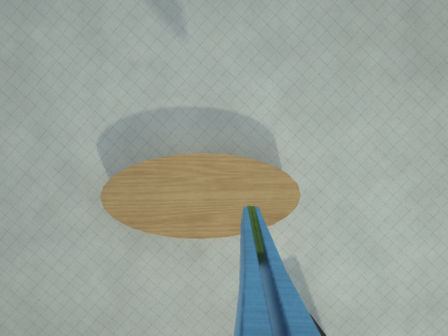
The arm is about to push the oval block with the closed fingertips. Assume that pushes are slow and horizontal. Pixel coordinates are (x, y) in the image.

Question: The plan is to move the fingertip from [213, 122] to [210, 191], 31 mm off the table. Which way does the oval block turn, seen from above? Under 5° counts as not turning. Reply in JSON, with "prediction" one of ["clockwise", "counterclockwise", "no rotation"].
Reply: {"prediction": "clockwise"}
